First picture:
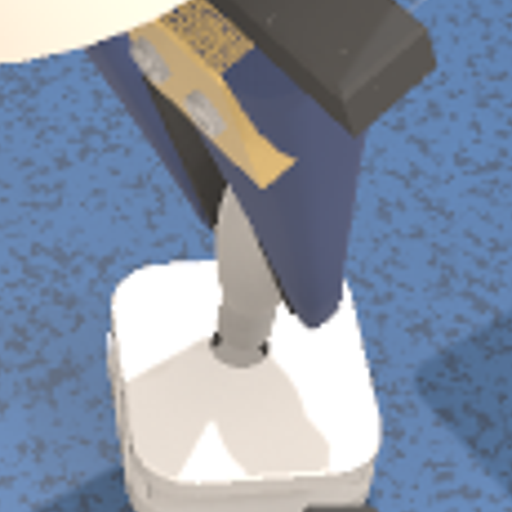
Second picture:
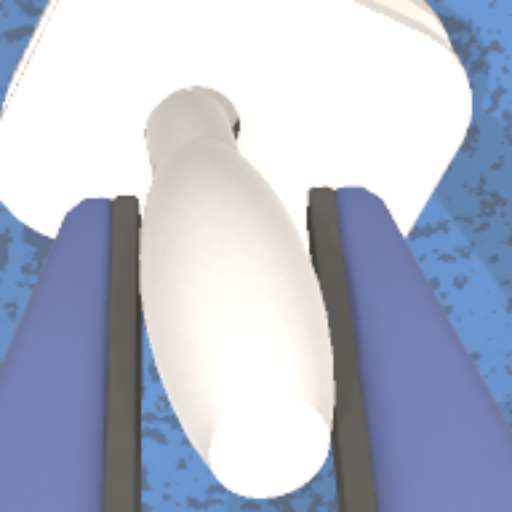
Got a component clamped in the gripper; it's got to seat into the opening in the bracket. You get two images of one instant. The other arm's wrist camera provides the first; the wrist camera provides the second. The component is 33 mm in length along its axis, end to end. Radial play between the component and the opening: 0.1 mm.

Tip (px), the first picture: x=243, y=327
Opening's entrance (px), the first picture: x=239, y=345
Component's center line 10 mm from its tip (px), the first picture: x=255, y=278
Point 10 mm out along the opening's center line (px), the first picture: x=247, y=288
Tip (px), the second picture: x=186, y=128
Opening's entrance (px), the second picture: x=196, y=126
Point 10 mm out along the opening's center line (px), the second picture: x=197, y=192
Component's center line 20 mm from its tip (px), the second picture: x=229, y=291
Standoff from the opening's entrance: 2.0 mm
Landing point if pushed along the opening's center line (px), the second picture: x=186, y=115
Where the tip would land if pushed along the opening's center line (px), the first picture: x=242, y=338

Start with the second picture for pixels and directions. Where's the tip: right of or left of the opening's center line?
Left

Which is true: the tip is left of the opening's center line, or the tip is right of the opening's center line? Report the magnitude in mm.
0.8 mm left

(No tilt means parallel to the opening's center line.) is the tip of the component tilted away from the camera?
no

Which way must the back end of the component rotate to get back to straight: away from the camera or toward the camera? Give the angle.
Toward the camera, 3°

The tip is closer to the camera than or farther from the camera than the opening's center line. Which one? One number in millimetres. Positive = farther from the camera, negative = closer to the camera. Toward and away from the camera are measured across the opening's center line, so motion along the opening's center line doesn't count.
-1.0

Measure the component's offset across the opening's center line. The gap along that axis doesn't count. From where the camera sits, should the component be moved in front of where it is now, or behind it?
behind

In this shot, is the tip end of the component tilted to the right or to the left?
It's tilted to the left.

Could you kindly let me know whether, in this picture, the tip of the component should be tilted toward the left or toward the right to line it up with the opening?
The tip should be tilted toward the right.
